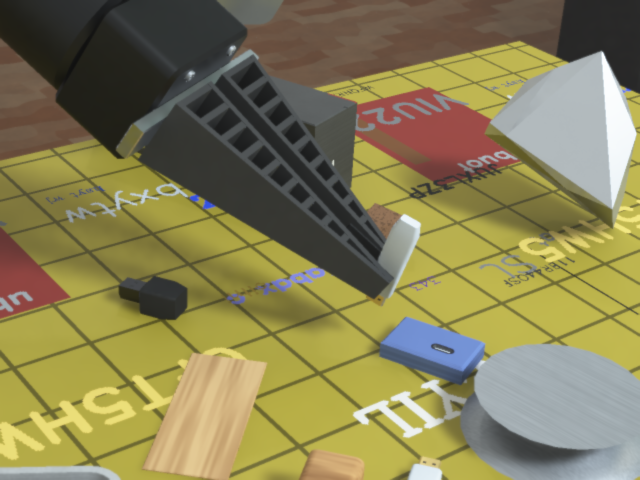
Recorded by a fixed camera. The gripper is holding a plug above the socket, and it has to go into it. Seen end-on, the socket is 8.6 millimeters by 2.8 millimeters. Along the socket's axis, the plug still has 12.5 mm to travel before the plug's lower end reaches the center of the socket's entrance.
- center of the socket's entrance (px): [442, 348]
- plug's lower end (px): [374, 301]
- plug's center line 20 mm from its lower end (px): [389, 268]
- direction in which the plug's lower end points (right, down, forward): [-0.28, 0.71, 0.65]
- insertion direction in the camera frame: [-0.05, 0.87, 0.49]
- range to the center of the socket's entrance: 52.8 cm
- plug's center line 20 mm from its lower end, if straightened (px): [377, 260]
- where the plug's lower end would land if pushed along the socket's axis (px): [372, 325]

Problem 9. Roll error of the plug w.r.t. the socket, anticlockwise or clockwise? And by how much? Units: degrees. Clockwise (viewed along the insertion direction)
4° anticlockwise

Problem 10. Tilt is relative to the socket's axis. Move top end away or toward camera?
away

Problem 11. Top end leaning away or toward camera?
toward

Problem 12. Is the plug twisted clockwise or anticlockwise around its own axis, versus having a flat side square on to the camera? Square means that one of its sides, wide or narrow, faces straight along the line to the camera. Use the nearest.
clockwise

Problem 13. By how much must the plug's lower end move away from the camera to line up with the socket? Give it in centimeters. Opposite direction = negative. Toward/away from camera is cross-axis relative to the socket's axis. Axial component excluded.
-1.2

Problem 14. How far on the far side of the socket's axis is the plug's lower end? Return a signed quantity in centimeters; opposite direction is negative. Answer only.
1.2

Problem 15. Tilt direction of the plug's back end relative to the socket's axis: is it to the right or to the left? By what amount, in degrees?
15° right
